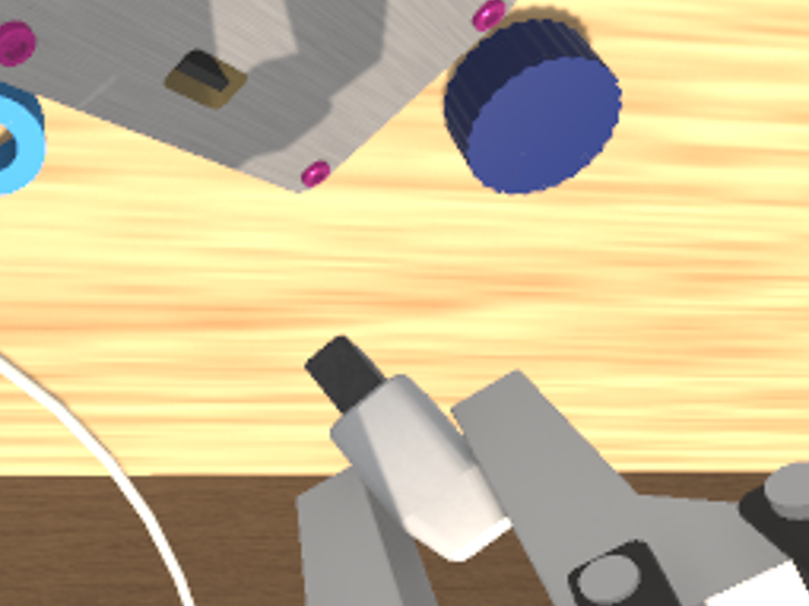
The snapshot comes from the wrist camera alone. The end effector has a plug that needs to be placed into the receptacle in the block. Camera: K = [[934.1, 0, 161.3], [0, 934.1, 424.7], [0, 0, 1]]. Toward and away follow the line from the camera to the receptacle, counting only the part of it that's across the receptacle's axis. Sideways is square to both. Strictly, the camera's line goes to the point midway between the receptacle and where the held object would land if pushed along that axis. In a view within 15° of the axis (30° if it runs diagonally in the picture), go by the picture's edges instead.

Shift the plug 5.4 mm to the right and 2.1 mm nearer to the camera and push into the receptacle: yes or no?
No. Tilt the plug's rear end 6.7 degrees to the left and 2.4 degrees further from the camera, pivoting on its tip. Roll it 13.9 degrees anticlockwise, as seen from its rear end. Then make that move, and push it straight in.

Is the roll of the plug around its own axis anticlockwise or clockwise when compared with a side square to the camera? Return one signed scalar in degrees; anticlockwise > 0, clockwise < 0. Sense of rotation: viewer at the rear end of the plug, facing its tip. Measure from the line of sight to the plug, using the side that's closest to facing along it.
+4.6
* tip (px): x=335, y=359
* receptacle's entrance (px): x=206, y=80
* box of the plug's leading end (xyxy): [300, 331, 368, 385]
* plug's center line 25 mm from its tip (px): x=461, y=513
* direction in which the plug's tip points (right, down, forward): [-0.53, -0.76, 0.38]
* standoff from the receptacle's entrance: 44.3 mm
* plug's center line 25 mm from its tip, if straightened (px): x=440, y=527
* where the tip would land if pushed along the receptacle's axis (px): x=180, y=110
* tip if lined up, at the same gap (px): x=369, y=332
